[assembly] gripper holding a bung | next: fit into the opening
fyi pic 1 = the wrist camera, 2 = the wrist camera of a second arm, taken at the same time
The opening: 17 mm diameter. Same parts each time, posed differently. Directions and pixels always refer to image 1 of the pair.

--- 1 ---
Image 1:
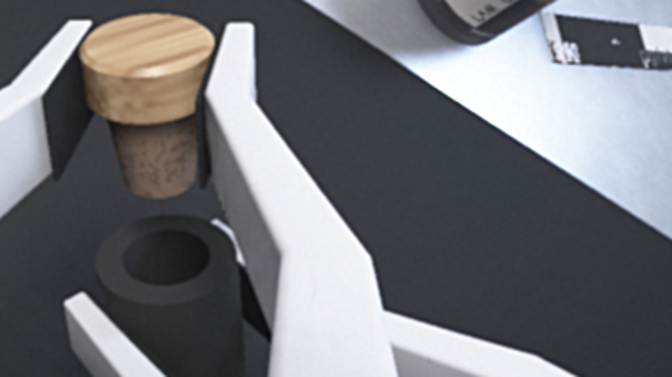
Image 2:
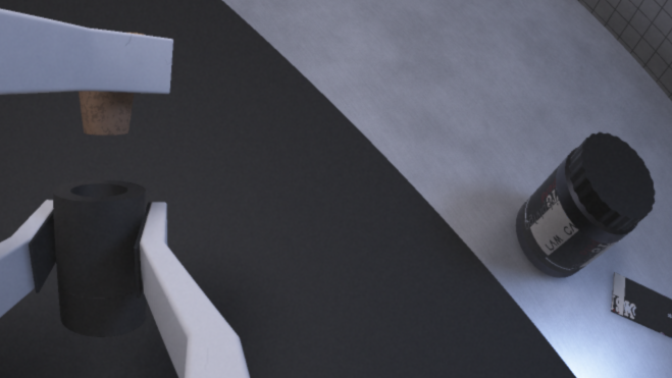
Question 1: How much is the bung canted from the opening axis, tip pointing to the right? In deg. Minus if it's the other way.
0
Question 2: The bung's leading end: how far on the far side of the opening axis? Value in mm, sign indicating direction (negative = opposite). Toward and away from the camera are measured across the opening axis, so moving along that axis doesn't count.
2.5

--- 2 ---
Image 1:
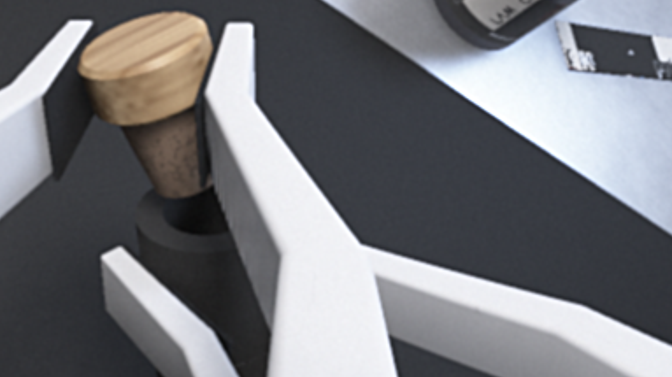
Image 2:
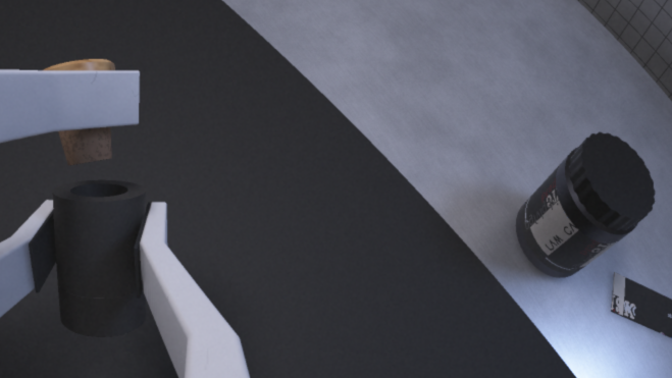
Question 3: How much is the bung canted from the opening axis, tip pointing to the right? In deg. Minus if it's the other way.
14
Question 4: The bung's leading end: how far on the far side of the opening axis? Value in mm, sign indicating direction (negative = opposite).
-0.7

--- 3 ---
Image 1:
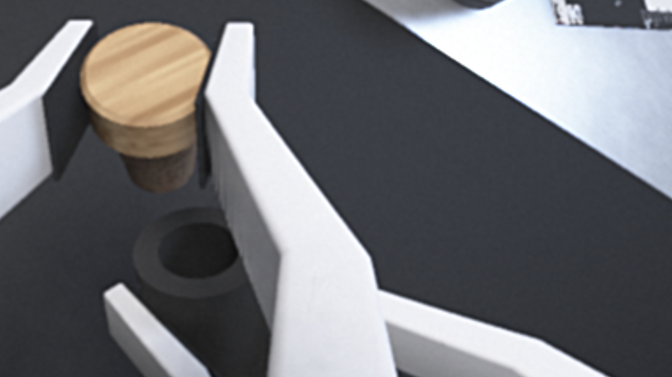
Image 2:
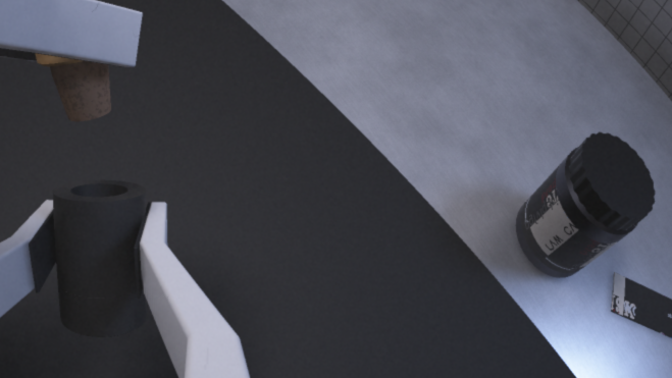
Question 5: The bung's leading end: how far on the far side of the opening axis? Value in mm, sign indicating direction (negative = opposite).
1.6

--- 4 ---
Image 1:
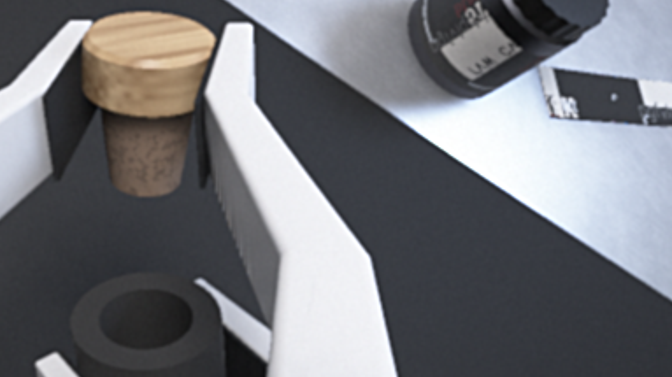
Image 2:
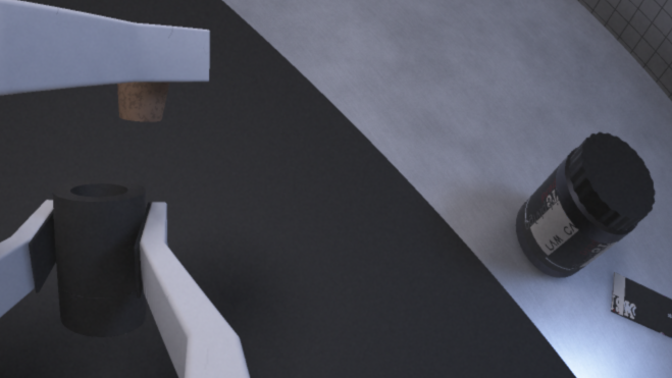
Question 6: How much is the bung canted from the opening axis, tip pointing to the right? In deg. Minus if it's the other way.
-5
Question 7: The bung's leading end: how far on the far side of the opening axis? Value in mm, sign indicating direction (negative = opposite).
15.8

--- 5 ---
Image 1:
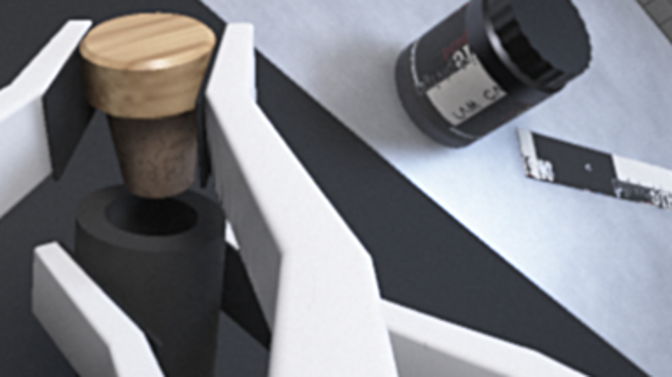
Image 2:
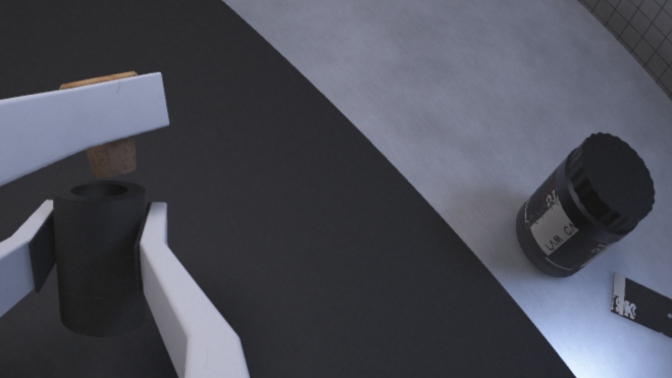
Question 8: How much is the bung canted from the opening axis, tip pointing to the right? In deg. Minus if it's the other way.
8
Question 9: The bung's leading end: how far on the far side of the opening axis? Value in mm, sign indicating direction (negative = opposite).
5.4
